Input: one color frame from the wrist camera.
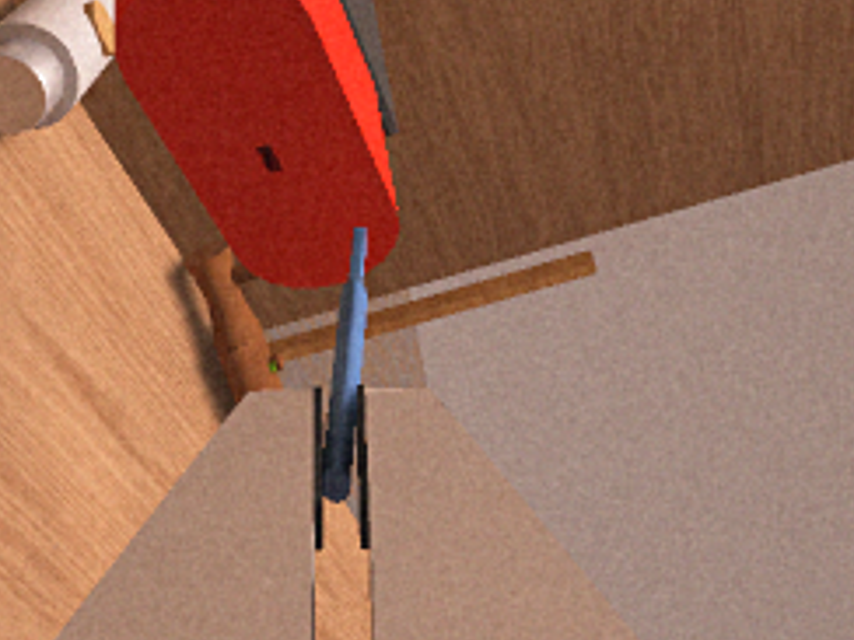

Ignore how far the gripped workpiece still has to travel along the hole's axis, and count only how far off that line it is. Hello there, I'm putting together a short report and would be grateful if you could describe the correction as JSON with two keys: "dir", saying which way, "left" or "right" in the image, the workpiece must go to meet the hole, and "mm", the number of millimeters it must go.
{"dir": "left", "mm": 8.1}
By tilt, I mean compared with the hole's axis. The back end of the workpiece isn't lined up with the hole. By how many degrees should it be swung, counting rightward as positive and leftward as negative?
+12°
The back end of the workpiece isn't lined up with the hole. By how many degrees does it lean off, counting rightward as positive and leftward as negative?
-12°
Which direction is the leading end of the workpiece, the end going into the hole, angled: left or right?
right
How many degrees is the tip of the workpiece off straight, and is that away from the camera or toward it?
3°, toward the camera
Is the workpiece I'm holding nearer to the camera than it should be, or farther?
It's farther than it should be.
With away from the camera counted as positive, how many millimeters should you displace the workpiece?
-1.1 mm
